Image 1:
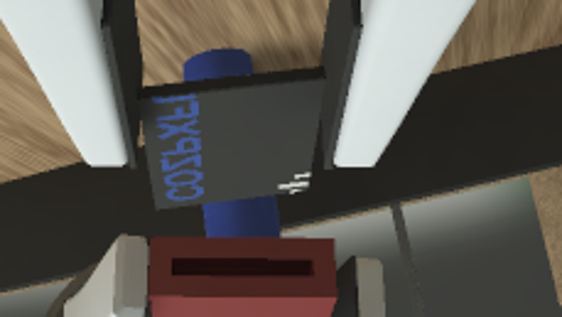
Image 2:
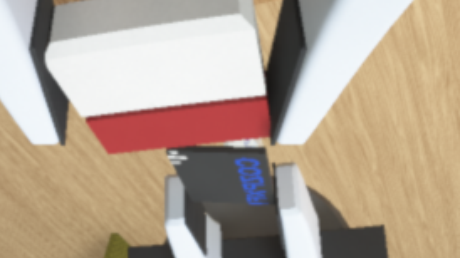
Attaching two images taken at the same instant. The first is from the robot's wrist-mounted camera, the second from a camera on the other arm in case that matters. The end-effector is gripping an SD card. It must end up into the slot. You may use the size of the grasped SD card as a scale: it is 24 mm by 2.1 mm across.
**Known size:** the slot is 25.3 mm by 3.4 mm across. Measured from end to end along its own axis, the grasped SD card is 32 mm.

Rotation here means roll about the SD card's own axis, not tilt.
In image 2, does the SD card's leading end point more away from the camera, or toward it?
Toward
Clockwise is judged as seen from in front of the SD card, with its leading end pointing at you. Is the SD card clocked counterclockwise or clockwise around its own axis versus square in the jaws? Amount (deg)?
Clockwise, 8°
